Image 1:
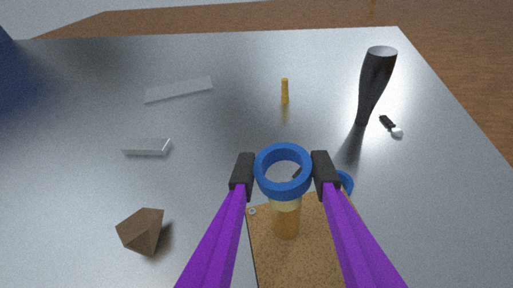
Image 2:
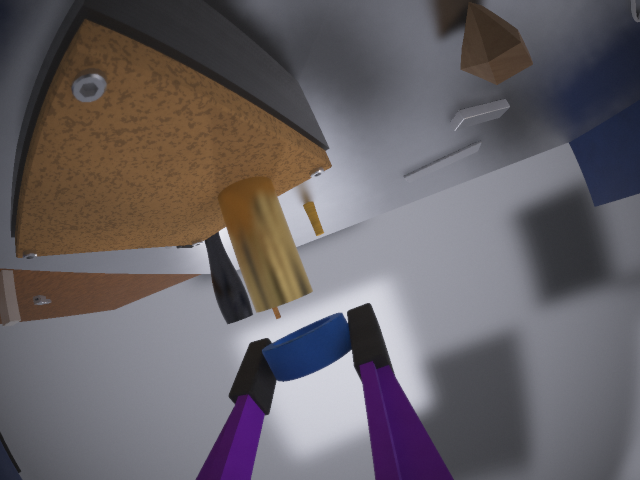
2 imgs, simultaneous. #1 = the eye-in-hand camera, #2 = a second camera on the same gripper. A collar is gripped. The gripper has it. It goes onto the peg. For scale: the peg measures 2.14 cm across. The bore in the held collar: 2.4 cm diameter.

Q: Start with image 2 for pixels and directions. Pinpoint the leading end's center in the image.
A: (301, 331)

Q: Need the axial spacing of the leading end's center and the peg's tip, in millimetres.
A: 13

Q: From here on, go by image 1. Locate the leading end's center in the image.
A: (284, 176)

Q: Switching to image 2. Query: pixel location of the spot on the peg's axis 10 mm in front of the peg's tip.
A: (295, 328)

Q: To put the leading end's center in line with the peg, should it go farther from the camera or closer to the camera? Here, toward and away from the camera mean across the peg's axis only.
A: closer

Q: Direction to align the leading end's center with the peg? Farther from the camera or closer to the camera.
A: closer

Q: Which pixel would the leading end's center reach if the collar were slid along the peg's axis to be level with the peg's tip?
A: (289, 299)

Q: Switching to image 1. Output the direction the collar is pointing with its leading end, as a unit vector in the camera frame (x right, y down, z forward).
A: [0.19, 0.66, 0.72]

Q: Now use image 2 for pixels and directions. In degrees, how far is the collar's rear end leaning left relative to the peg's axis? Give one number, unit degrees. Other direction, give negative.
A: -4.3

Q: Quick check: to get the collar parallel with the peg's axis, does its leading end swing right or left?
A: right

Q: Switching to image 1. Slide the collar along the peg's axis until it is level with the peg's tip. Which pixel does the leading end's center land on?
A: (284, 188)

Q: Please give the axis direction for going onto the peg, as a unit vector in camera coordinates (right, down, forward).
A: [0.09, 0.72, 0.69]

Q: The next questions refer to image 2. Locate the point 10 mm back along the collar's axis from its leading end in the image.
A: (313, 354)

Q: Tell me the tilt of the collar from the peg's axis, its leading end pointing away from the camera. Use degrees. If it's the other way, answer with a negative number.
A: +5.3

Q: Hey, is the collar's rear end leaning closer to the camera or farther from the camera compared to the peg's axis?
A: closer

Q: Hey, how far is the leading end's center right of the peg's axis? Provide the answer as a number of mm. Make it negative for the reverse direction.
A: +2

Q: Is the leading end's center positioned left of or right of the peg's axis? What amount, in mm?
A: 2 mm right

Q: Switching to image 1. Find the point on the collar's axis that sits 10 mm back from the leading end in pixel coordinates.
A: (282, 166)

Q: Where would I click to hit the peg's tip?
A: (284, 196)

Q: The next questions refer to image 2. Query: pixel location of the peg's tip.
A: (284, 301)
